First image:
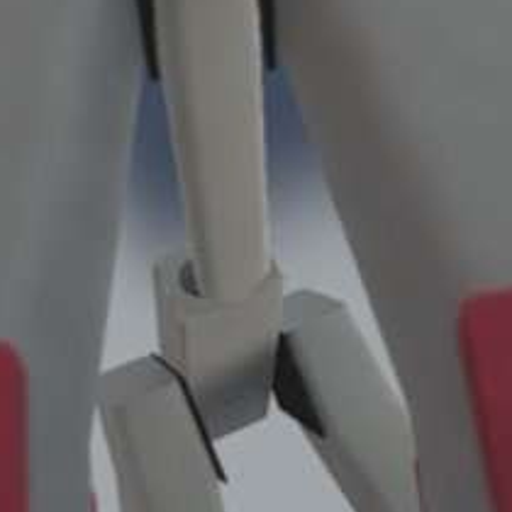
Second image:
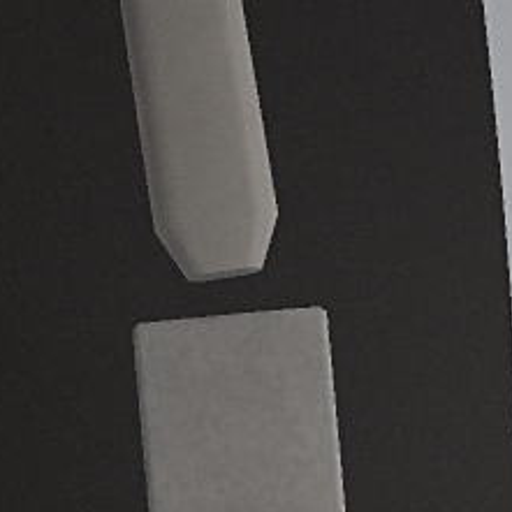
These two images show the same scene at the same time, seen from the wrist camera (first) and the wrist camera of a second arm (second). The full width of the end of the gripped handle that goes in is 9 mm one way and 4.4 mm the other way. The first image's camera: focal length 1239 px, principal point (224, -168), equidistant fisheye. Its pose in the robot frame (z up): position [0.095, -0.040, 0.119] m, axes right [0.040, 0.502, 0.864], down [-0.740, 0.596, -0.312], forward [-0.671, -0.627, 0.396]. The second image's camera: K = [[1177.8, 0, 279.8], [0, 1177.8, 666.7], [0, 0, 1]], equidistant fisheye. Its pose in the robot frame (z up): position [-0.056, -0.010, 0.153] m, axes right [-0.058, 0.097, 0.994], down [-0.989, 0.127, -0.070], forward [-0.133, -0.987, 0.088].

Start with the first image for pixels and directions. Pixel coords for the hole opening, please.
(218, 269)
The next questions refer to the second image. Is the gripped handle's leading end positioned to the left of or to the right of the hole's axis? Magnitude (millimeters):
0.0 mm
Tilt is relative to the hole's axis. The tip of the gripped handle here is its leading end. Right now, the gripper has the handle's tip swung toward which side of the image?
Right
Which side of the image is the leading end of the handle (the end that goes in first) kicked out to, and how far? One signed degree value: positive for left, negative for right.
-3.7°
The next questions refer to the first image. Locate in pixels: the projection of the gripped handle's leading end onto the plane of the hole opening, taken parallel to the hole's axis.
(234, 298)
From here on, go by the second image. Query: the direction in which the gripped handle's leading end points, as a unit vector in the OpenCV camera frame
[0.16, 0.98, 0.14]
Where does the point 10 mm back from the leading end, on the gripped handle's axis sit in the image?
(204, 146)
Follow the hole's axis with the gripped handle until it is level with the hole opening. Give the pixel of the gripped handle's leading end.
(228, 314)
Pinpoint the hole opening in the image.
(229, 323)
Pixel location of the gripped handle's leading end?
(224, 274)
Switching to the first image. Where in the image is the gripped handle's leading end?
(234, 288)
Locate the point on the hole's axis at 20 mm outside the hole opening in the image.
(219, 189)
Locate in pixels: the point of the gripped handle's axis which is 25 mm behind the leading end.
(224, 189)
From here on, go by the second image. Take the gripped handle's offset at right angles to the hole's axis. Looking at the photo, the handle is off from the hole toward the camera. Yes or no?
Yes
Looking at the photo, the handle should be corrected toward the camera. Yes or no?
No
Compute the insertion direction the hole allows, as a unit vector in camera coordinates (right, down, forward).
[0.09, 0.99, 0.14]
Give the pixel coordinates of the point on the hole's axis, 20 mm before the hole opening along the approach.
(207, 79)
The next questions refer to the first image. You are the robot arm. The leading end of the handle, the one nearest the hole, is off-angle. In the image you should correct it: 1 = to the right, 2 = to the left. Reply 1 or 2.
2
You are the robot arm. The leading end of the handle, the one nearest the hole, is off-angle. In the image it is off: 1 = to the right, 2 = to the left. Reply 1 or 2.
1
